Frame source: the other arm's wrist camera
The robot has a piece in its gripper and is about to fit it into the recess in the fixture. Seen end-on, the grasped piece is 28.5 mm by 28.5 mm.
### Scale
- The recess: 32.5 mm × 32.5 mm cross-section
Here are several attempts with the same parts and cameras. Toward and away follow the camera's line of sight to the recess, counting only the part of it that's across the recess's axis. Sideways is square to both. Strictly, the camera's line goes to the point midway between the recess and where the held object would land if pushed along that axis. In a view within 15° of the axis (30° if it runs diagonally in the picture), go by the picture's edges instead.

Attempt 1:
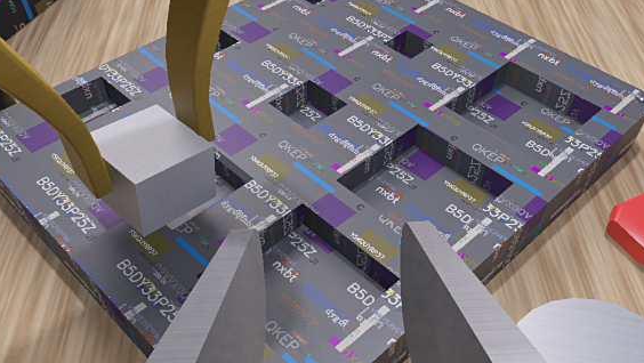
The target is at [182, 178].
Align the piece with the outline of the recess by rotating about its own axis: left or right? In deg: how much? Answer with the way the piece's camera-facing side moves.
Left, 3°
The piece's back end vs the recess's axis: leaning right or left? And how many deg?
Right, 7°
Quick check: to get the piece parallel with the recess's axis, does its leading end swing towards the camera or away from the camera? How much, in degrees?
Away, 2°
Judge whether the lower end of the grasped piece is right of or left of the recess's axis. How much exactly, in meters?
Left, 0.0105 m
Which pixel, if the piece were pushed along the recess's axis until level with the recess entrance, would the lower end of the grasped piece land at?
[159, 212]

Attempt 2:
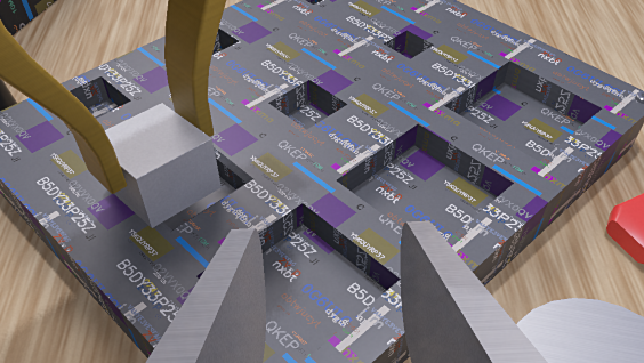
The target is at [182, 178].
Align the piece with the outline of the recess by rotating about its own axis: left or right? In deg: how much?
0°
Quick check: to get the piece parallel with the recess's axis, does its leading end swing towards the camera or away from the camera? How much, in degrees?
Away, 4°
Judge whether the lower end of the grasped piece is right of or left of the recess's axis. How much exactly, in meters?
Left, 0.0070 m
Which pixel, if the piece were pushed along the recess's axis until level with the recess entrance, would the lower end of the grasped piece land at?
[164, 190]

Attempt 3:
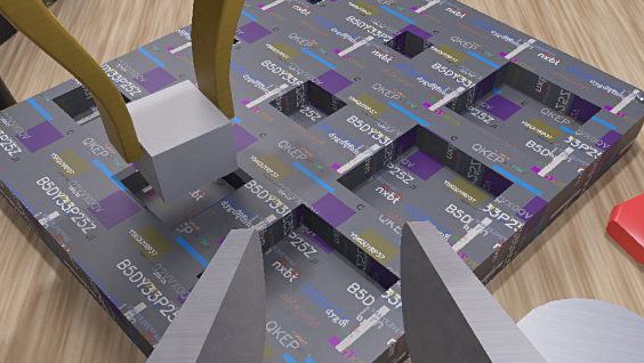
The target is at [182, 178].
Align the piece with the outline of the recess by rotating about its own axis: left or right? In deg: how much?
Right, 7°
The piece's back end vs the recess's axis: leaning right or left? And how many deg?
0°
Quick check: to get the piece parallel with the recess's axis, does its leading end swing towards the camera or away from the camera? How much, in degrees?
0°
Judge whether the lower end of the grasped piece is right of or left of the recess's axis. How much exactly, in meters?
Right, 0.0014 m
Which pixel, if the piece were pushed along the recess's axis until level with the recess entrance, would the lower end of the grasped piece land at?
[185, 172]

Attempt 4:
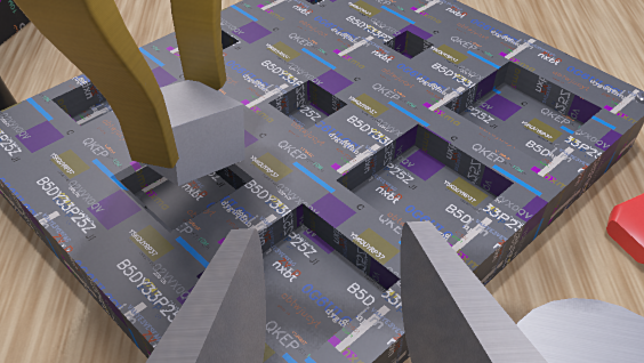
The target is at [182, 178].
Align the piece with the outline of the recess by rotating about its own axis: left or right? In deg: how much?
Left, 1°
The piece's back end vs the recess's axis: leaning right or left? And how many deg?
Right, 7°
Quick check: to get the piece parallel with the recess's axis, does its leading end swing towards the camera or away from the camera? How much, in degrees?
Away, 13°
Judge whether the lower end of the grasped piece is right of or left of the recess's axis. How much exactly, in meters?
Right, 0.0038 m
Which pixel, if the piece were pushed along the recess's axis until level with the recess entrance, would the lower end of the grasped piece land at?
[190, 168]

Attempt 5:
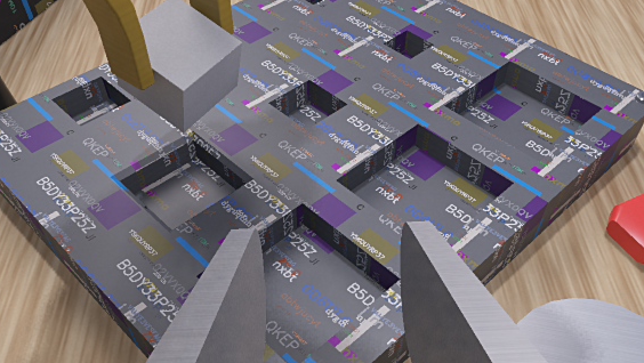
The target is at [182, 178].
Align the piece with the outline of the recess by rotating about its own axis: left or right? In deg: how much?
Left, 12°
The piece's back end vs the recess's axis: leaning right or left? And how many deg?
Right, 7°
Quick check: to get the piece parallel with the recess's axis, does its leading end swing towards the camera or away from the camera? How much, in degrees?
Towards, 15°
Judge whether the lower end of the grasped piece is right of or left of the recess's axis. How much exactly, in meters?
Right, 0.0063 m
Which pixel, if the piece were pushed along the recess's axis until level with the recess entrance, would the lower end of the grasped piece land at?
[191, 141]

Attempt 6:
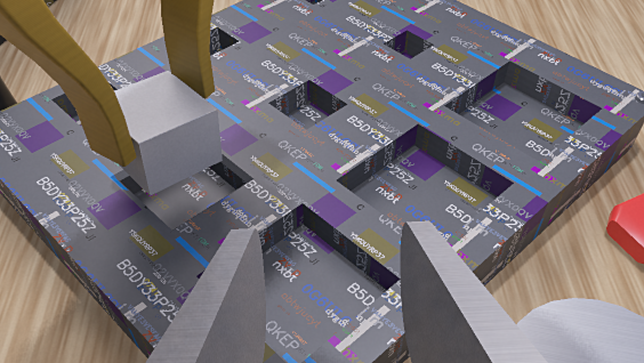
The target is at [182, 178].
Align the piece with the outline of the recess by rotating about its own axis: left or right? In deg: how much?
Right, 2°
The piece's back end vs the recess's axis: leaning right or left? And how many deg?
Right, 4°
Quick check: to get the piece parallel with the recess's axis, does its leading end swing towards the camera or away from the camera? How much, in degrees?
Away, 2°
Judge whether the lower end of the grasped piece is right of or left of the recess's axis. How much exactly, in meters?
Left, 0.0041 m
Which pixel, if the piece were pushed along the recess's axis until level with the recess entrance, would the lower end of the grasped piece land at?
[169, 177]

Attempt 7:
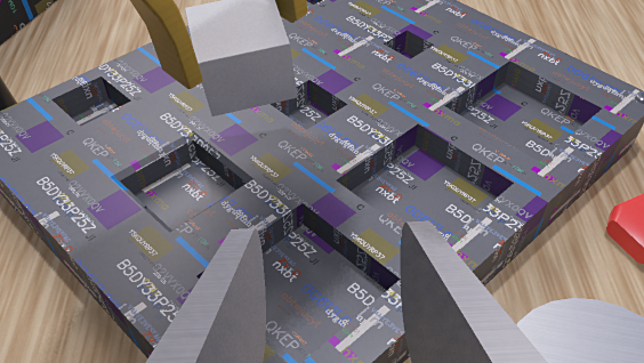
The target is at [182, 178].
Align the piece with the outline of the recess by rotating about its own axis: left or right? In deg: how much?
Right, 30°
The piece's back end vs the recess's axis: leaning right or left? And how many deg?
Left, 5°
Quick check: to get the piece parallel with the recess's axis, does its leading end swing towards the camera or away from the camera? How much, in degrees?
Towards, 4°
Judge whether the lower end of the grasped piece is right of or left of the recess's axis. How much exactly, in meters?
Right, 0.0282 m
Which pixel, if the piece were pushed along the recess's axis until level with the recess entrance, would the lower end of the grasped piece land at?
[255, 146]
